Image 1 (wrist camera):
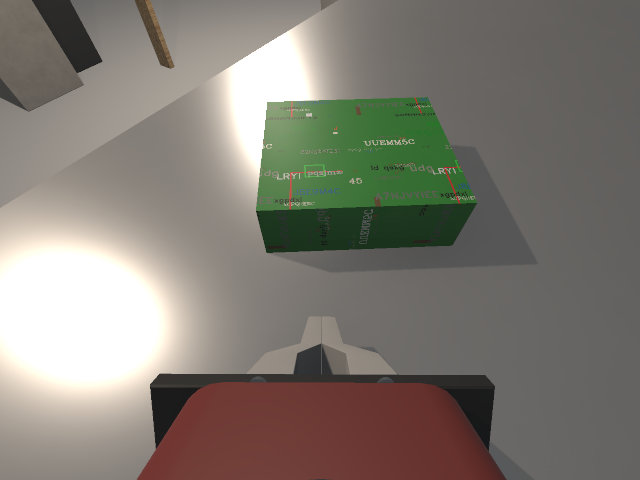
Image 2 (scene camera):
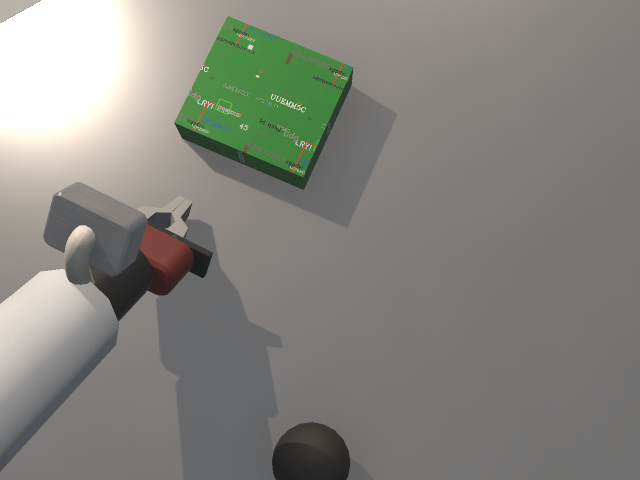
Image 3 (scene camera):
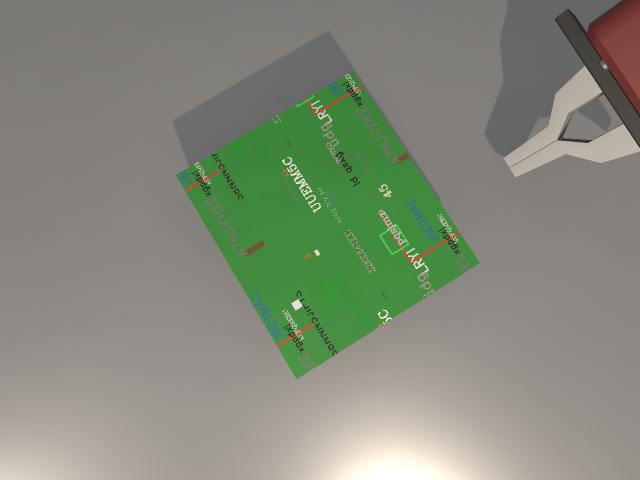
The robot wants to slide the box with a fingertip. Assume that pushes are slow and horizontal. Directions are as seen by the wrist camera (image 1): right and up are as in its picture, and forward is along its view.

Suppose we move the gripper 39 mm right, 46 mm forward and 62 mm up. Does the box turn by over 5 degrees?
Yes
